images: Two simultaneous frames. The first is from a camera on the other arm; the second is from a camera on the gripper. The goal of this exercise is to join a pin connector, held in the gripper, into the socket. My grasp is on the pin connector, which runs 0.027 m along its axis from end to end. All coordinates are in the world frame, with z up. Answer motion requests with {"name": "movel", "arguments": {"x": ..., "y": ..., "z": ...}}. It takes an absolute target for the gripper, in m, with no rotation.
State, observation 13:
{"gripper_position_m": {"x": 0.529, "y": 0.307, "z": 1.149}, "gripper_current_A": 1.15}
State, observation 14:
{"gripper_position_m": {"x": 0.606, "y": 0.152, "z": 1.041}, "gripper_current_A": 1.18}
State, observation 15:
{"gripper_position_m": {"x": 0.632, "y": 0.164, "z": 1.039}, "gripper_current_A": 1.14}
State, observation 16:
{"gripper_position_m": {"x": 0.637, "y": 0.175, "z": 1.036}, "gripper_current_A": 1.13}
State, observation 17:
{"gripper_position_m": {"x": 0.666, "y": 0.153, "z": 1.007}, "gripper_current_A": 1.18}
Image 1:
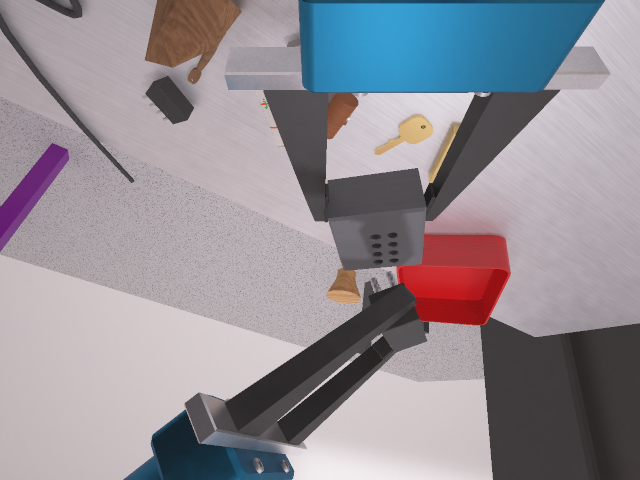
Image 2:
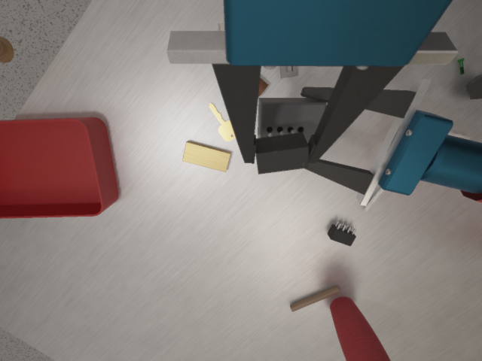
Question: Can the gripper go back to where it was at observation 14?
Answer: {"name": "movel", "arguments": {"x": 0.606, "y": 0.152, "z": 1.041}}
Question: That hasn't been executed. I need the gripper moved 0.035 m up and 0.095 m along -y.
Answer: {"name": "movel", "arguments": {"x": 0.666, "y": 0.058, "z": 1.042}}
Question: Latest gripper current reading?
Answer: 1.18 A
